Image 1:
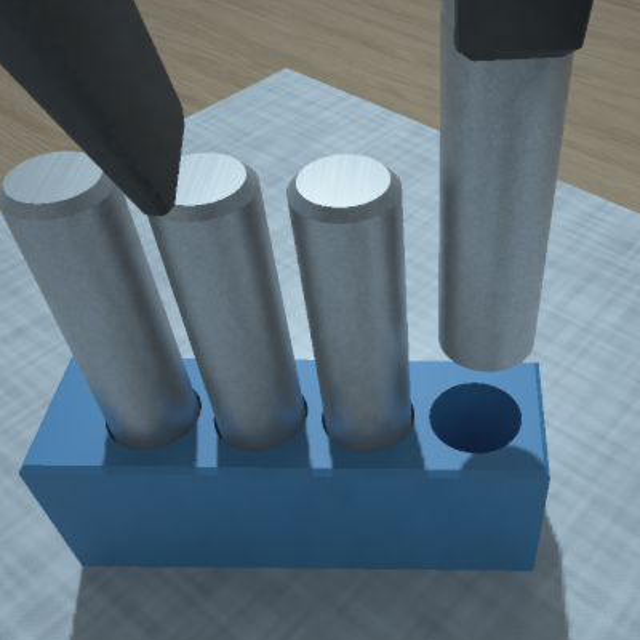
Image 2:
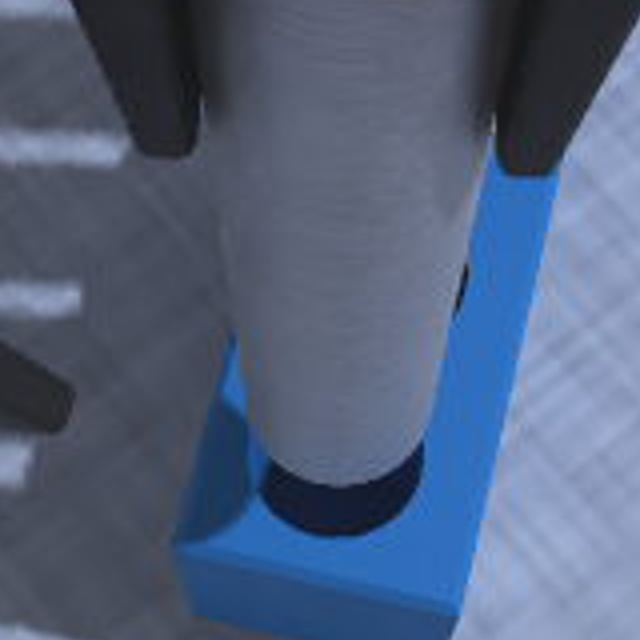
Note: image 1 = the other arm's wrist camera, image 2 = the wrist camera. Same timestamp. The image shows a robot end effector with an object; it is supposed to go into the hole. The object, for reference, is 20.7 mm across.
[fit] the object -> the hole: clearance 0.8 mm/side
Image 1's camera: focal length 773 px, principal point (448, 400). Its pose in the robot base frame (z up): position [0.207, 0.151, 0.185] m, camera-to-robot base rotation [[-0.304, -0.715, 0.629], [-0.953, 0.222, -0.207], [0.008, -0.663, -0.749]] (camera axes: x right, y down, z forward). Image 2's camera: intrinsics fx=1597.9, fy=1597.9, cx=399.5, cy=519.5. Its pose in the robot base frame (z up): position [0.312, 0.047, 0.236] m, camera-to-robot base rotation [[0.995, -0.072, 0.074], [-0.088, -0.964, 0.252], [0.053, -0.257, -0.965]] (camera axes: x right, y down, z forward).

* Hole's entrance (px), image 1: (475, 416)
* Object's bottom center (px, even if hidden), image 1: (485, 343)
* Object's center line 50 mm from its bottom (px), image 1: (501, 131)
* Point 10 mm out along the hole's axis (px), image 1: (477, 388)
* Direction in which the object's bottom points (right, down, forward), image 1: [-0.01, 0.66, 0.75]
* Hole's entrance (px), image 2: (336, 453)
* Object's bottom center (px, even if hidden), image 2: (338, 401)
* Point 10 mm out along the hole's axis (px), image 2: (337, 428)
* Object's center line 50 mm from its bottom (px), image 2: (346, 200)
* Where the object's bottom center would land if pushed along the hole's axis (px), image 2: (335, 464)
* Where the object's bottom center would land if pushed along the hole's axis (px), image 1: (481, 415)
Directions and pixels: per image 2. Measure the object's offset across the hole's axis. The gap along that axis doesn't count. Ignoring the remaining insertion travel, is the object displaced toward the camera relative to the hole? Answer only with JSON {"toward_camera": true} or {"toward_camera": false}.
{"toward_camera": true}
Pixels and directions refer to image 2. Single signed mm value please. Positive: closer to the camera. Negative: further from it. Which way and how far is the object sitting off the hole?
1
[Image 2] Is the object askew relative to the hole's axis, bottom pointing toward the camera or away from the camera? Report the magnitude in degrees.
Away, 0.3 deg
